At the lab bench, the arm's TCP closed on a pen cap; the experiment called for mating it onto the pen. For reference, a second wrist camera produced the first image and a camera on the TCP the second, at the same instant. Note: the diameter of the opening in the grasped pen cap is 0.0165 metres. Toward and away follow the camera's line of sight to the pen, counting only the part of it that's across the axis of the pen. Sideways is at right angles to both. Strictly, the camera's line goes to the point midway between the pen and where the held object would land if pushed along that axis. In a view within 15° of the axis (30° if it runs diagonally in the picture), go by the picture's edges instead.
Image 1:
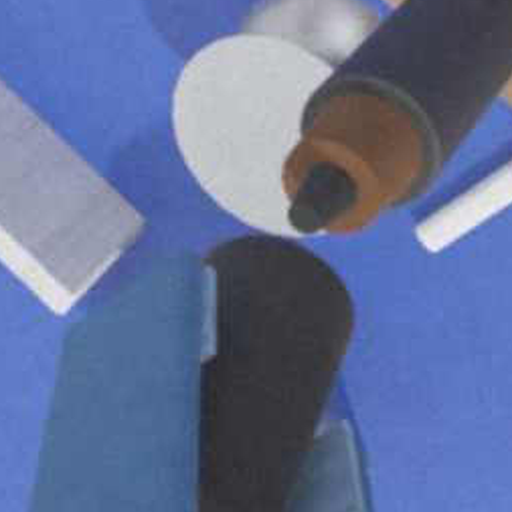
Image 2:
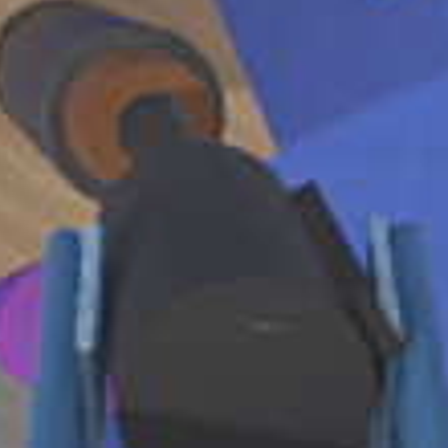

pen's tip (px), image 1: (303, 219)
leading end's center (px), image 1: (272, 305)
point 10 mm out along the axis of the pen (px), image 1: (268, 261)
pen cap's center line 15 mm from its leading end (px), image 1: (230, 392)
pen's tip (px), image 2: (166, 138)
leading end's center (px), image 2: (197, 240)
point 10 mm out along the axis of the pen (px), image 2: (184, 150)
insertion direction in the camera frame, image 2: [-0.16, 0.00, 0.99]
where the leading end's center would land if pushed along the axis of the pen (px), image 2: (157, 205)
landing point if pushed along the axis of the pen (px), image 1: (349, 209)
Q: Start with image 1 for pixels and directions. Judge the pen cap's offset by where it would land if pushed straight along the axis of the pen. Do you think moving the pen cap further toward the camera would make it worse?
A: Yes
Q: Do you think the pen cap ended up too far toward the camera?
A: Yes
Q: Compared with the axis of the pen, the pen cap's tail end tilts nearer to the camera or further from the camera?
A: nearer
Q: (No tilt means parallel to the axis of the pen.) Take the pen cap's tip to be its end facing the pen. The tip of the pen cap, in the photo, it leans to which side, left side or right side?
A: left
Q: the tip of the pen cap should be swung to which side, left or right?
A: right
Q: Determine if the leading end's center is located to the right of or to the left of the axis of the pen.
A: right
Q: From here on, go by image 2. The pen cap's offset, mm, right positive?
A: -0.9 mm
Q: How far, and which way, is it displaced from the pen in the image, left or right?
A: 0.9 mm left
